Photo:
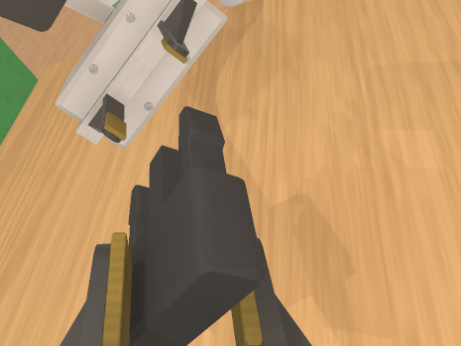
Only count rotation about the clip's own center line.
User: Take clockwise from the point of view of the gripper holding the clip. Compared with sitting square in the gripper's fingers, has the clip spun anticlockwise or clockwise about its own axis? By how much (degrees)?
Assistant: Clockwise, 27°
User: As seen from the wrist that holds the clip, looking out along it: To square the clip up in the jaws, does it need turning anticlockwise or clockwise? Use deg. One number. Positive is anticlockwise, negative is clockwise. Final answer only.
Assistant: +27
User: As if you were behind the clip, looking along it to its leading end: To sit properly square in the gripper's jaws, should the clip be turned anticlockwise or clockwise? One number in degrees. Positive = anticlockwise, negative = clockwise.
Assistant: +27
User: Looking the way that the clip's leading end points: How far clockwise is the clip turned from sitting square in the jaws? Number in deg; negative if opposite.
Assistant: +27
